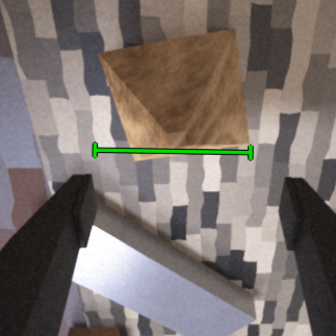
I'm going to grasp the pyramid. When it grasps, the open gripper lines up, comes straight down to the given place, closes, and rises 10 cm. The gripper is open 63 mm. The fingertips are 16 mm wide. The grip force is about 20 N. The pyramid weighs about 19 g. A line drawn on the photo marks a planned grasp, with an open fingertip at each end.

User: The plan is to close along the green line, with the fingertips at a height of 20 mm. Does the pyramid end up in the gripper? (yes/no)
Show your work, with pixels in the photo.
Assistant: Open fingertips: [95, 150] and [250, 152]
Way in: clear.
The fingers overlap it by 9 mm from their tips.
They meet a corner or a slope.
That's too steep for friction to hold.
Answer: no
